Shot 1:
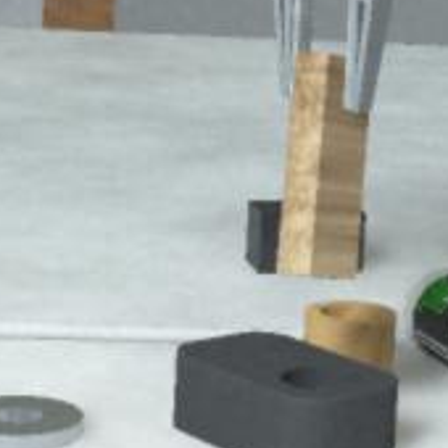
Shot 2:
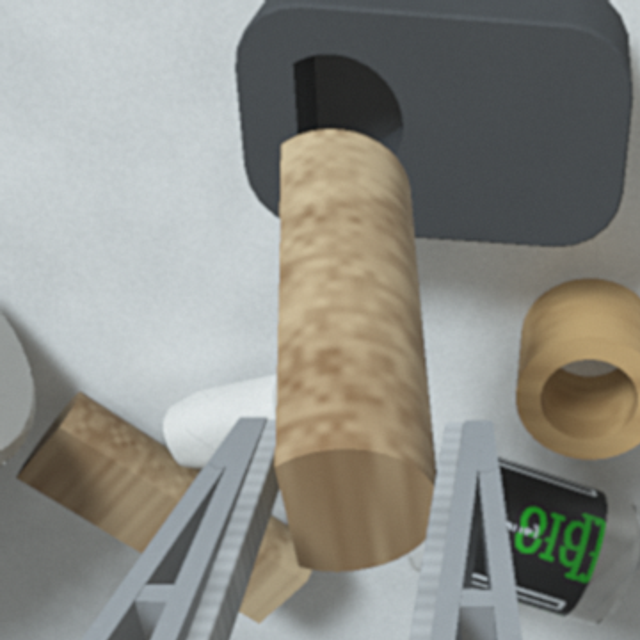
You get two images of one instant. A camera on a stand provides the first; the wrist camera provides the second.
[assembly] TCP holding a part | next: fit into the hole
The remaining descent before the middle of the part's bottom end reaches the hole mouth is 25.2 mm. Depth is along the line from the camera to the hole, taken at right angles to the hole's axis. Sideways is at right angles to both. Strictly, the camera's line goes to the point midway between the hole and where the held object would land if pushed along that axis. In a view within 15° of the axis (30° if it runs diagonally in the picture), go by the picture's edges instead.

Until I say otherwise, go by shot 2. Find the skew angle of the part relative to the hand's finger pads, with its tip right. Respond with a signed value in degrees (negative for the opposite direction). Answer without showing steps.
-9
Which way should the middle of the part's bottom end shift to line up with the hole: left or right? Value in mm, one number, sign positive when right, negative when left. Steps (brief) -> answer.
Tip at (334, 194), hole at (335, 121)
Gap along the axis ≈ 25.2 mm
Pushed straight in, it lands at (362, 123)
Its miss has a component of 26.2 px right
Scale that way ≈ 6.85 px/mm
Offset = 26.2 / 6.85 = 3.8 mm
=> -3.8
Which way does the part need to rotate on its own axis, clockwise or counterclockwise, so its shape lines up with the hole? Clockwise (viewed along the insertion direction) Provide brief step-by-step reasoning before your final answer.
Across its tip, its midline runs from (274, 198) to (393, 190)
Matched to the hole, that would run from (274, 195) to (394, 193)
So it's rolled about 4° counterclockwise
=> Clockwise
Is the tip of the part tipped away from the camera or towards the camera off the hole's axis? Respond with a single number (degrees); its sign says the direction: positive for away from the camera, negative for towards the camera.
-6
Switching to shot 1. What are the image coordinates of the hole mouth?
(321, 378)
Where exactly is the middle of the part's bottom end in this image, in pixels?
(316, 277)
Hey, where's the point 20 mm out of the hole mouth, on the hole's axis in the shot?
(326, 300)
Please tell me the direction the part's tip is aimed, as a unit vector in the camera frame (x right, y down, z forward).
[-0.08, 0.99, -0.15]
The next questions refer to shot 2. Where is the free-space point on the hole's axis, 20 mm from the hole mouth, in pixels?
(310, 176)
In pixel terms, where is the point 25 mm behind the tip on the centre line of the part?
(337, 318)
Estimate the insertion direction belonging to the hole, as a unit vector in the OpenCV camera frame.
[0.01, -0.59, 0.81]
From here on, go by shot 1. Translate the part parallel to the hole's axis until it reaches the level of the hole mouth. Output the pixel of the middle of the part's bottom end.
(311, 374)
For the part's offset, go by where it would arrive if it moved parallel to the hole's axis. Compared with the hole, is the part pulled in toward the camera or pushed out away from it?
Pushed out
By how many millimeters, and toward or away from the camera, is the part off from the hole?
3.1 mm away from the camera.
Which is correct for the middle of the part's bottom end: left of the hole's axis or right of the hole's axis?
Left
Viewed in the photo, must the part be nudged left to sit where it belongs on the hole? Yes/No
No
